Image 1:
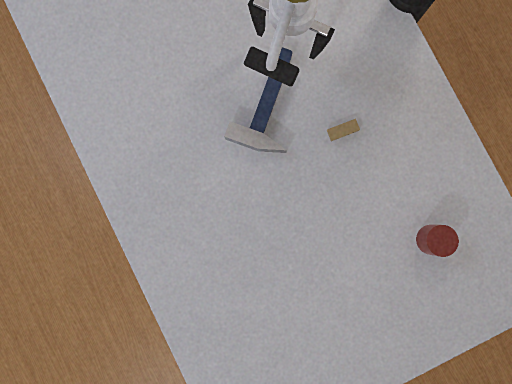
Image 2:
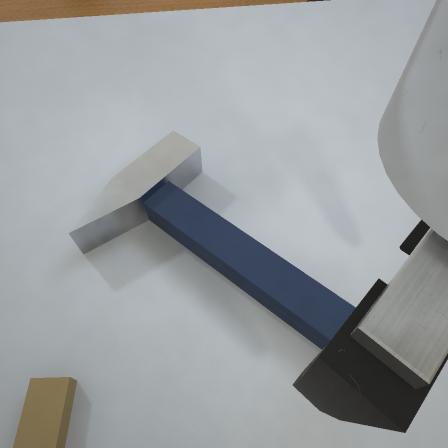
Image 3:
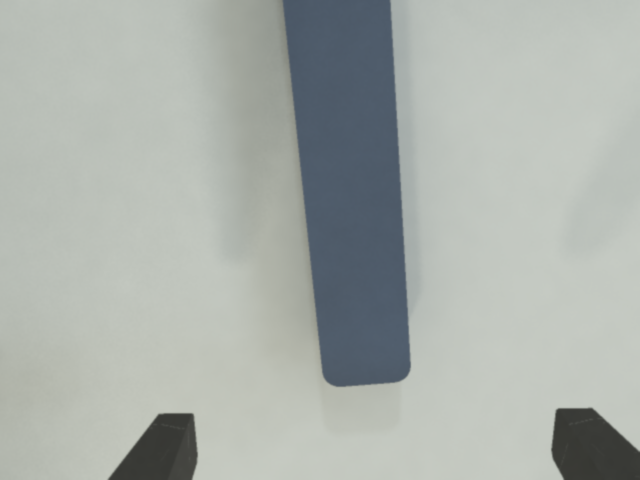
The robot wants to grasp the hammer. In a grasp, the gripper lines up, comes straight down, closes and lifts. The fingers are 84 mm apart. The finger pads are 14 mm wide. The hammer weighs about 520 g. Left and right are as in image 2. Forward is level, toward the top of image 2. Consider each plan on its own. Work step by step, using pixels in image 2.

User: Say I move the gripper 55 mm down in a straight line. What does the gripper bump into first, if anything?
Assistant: Path of the gripper's tip: (367, 313) to (336, 343)
Height above the table: 45 mm to -9 mm
After 46 mm, a finger hits the table at (390, 290).
Answer: The table

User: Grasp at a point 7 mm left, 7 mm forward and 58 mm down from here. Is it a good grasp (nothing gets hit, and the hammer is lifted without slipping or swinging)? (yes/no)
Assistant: Open fingertips: (279, 387) and (358, 287)
Their height above the table: -12 mm
Way in: a finger hits the table at (376, 280).
Answer: no

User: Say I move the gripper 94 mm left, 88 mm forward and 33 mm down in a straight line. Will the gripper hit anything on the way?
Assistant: Path of the gripper's tip: (367, 313) to (186, 204)
Height above the table: 45 mm to 12 mm
Nothing is in the way.
Answer: No.
